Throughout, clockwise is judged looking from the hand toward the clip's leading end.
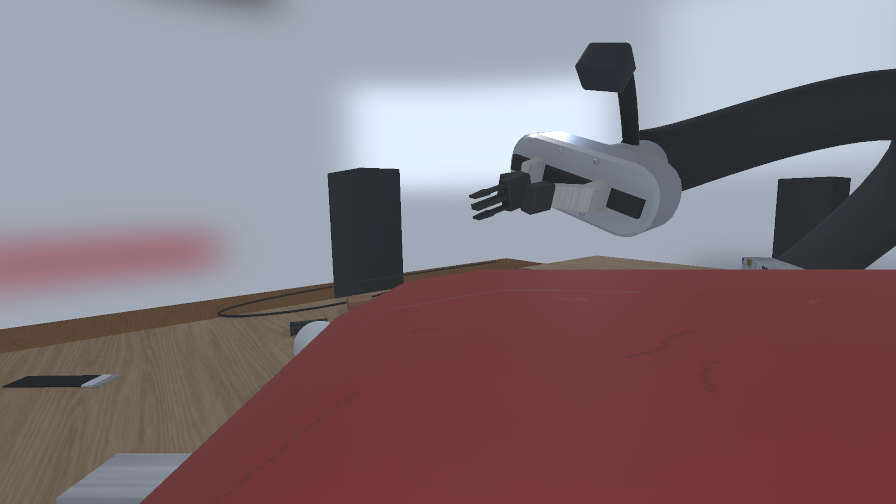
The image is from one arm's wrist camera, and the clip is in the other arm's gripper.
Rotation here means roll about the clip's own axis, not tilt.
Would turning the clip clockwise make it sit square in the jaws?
no
